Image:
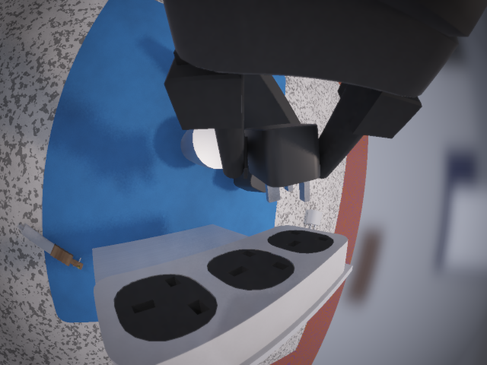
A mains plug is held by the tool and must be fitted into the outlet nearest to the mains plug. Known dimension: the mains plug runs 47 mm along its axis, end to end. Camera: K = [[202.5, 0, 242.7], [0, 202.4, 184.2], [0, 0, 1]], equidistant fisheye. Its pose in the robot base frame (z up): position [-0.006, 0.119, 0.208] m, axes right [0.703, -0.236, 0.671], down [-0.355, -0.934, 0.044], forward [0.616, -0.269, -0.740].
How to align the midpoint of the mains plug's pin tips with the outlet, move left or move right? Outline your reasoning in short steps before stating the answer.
Tip at [283, 198], outlet at [300, 239]
Gap along the axis ≈ 26.0 mm
Pushed straight in, it lands at [283, 235]
Its miss has a component of 17.0 px left
Scale that way ≈ 1.49 px/mm
Offset = 17.0 / 1.49 = 11.4 mm
Answer: right

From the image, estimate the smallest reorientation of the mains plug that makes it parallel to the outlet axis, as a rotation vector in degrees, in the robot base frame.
[-6, 2, -13]

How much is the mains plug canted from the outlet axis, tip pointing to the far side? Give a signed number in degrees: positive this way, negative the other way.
14

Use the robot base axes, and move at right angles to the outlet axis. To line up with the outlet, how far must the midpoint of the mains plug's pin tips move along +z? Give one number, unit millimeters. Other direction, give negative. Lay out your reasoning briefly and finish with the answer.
Move right ≈ 11.4 mm, along [0.54, -0.15, 0.83]
Move to the far side ≈ -8.3 mm, along [0.80, -0.23, -0.56]
z: 11.4 × 0.83 + -8.3 × -0.56 = 14.1 mm
Answer: 14.1

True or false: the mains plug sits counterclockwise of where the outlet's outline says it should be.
False.

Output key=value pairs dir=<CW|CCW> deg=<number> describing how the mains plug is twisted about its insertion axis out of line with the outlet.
dir=CW deg=28

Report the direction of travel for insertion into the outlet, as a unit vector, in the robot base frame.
[-0.27, -0.96, 0.00]

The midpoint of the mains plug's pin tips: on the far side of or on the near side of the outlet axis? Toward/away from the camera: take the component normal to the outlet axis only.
far side

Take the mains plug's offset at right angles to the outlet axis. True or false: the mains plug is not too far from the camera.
False

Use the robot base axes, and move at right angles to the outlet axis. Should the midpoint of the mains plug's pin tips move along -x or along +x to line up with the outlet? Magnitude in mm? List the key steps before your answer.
Move right ≈ 11.4 mm, along [0.54, -0.15, 0.83]
Move to the far side ≈ -8.3 mm, along [0.80, -0.23, -0.56]
x: 11.4 × 0.54 + -8.3 × 0.8 = -0.5 mm
Answer: 0.5 mm -x

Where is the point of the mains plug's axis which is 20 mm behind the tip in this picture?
[281, 169]

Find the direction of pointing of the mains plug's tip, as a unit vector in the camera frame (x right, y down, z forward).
[0.13, 0.94, 0.31]

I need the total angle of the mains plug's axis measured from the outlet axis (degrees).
14
